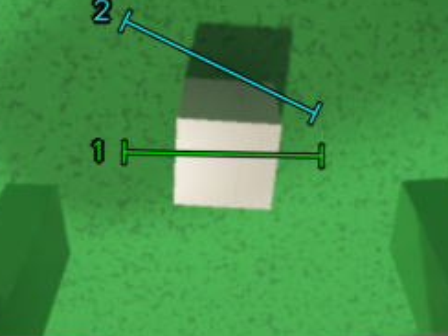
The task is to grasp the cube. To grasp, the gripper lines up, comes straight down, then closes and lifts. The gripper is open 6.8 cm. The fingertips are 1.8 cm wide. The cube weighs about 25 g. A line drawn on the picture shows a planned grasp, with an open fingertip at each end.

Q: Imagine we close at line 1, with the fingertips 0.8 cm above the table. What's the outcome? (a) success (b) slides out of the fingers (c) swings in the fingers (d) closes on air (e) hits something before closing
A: a
